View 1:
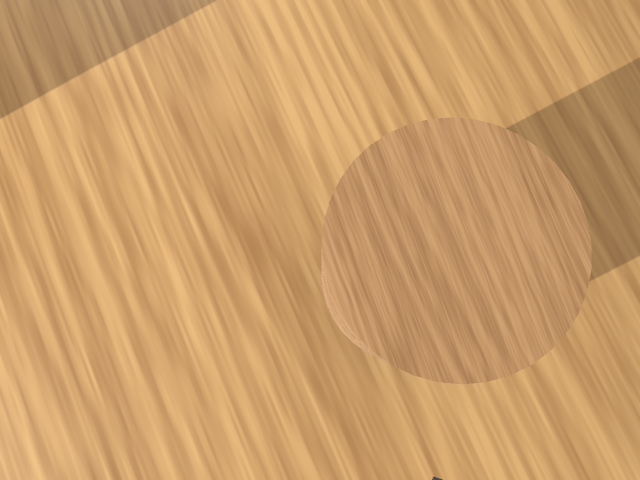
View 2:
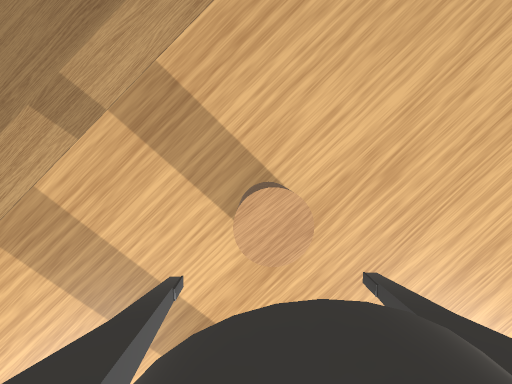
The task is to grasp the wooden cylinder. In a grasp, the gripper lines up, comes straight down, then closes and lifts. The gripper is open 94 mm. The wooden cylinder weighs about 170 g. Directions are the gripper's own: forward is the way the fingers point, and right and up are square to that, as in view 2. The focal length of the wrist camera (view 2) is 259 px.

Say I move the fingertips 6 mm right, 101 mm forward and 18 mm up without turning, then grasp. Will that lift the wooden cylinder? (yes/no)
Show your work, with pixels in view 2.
Open fingertips: (219, 213) and (323, 211)
Their height above the table: 60 mm
Way in: clear.
The fingers overlap it by 20 mm from their tips.
Width at the pads: 65 mm
Once gripped, the pads press on it about 15° from head-on.
Weight: about 170 g
Center of mass: (270, 218), 10 mm horizontally from the middle of where it's gripped
The pads can hold that.
Answer: yes
